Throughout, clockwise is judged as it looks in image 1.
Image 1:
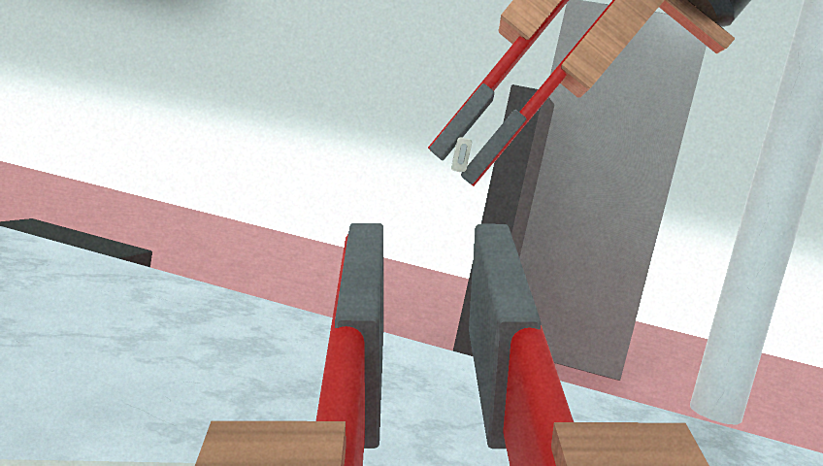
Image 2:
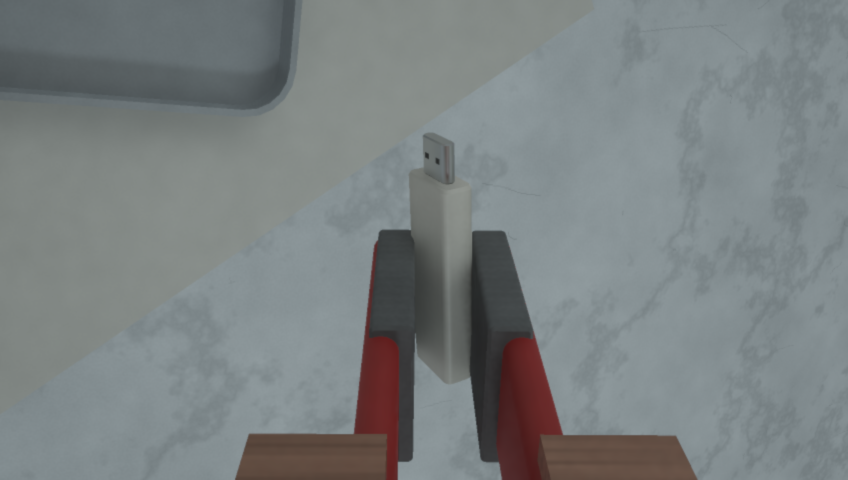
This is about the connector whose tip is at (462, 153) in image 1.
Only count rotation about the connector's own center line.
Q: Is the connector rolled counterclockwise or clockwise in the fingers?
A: Counterclockwise
